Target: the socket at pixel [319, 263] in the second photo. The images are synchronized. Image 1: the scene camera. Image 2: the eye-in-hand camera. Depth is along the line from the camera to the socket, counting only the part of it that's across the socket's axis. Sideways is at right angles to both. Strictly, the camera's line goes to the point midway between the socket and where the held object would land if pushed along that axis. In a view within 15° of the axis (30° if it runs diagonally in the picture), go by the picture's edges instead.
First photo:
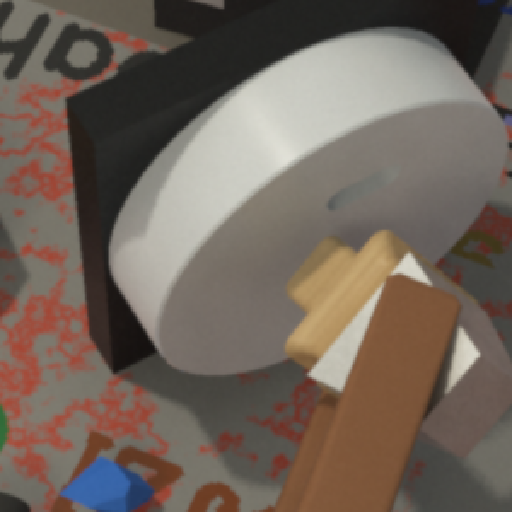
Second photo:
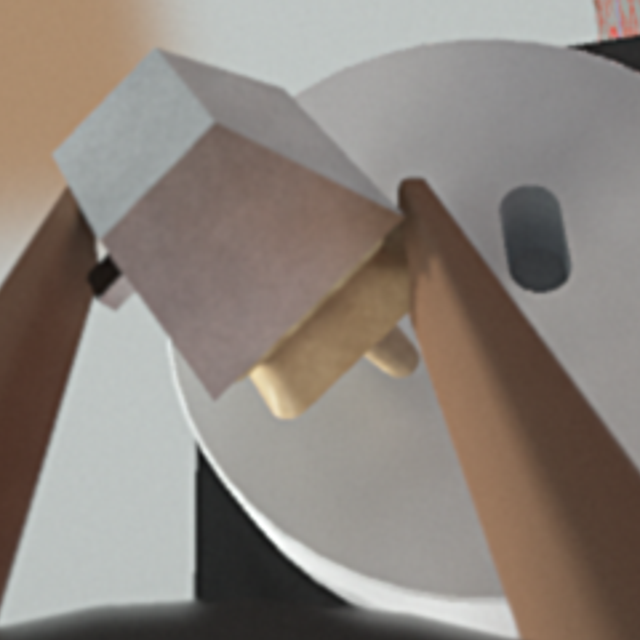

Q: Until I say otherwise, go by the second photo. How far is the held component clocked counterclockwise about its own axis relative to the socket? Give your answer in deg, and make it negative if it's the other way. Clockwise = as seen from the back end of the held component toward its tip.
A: 31
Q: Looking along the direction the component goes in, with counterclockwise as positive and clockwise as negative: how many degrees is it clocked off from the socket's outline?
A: 31°
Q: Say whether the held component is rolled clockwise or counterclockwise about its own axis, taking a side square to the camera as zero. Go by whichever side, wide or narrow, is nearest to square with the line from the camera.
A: clockwise
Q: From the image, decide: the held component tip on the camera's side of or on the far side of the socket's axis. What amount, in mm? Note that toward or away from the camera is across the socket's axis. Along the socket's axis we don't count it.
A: camera's side, 19.8 mm
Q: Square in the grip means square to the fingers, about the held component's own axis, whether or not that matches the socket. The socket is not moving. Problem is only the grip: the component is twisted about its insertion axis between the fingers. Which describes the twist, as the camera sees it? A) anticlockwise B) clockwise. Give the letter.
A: A
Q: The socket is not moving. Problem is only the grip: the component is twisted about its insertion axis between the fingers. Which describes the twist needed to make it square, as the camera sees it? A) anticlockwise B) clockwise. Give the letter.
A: B
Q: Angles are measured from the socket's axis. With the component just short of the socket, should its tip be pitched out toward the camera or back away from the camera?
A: Back away from the camera
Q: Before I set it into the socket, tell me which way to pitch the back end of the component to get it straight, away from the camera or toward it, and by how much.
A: Toward the camera by 9°
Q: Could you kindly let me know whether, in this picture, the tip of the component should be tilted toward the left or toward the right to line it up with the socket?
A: The tip should be tilted toward the left.
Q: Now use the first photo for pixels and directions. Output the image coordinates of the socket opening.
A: [364, 187]
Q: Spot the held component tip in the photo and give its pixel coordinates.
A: [311, 265]
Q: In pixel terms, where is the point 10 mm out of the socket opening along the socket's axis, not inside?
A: [387, 219]
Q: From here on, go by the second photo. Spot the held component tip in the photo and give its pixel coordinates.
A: [383, 335]
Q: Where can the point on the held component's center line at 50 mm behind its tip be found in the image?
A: [182, 180]
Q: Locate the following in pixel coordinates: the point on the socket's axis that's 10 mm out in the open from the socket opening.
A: [307, 234]
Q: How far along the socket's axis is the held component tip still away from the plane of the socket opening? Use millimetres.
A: 6.9 mm
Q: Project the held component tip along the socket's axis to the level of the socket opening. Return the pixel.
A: [390, 353]
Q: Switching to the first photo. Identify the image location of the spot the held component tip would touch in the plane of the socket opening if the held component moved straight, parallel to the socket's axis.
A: [296, 243]
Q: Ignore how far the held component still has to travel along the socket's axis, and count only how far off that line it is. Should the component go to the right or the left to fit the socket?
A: It should go to the right.
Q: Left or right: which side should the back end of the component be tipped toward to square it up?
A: Left
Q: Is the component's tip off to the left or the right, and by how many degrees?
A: The left, 10°
